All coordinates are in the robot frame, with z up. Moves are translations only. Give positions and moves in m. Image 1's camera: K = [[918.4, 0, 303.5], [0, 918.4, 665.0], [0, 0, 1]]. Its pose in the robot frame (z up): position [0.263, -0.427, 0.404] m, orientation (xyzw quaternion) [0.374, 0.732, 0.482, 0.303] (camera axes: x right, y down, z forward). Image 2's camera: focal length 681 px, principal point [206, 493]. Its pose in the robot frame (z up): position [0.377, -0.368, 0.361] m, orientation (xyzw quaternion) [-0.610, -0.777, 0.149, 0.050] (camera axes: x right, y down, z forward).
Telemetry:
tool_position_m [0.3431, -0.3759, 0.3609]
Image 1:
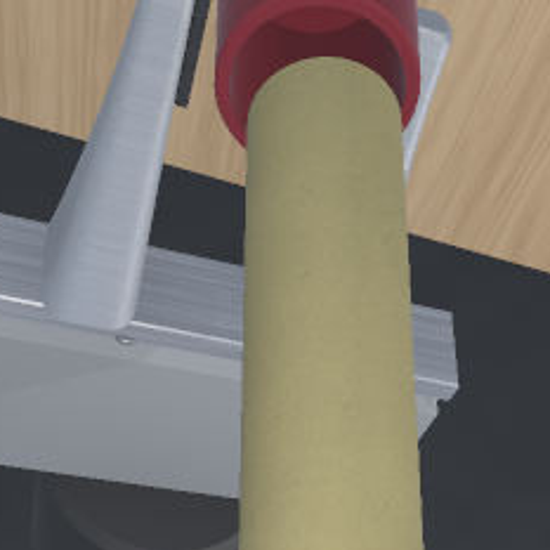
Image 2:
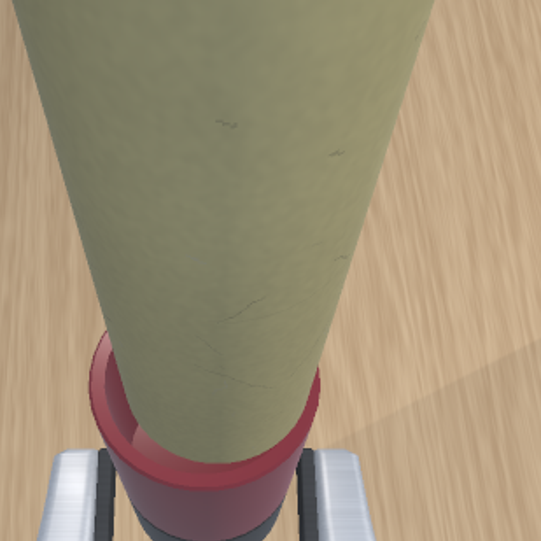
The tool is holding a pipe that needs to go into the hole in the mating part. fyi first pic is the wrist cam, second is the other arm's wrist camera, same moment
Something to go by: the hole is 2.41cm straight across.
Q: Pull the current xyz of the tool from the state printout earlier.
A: [0.3431, -0.3759, 0.3609]
